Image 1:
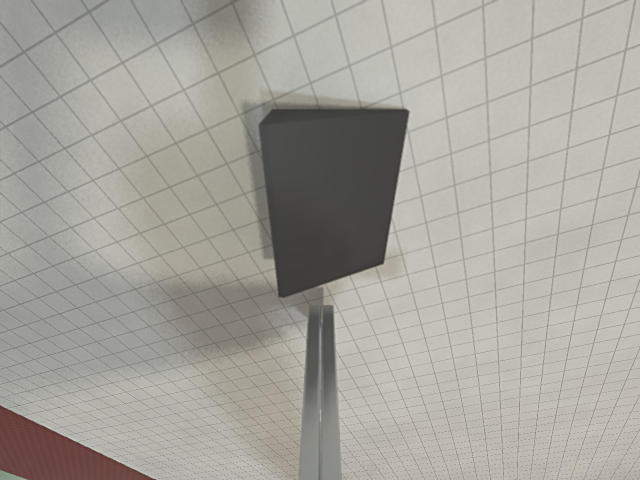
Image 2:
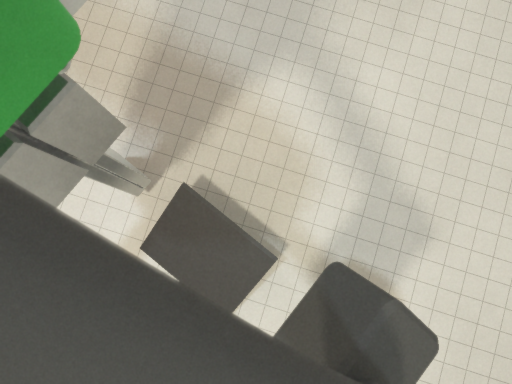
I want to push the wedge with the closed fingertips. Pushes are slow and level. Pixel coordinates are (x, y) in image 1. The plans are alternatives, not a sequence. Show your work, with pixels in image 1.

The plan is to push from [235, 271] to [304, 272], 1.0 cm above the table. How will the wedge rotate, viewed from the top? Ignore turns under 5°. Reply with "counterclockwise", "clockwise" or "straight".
Center of mass: [322, 206]
Looking along the push, its line passes 2.6 cm right of the center of mass.
Pushing on the right turns it counterclockwise.
Answer: counterclockwise

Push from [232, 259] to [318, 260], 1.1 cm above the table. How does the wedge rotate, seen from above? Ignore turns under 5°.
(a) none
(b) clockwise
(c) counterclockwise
Center of mass: [322, 206]
Looking along the push, its line passes 1.9 cm right of the center of mass.
Pushing on the right turns it counterclockwise.
Answer: c
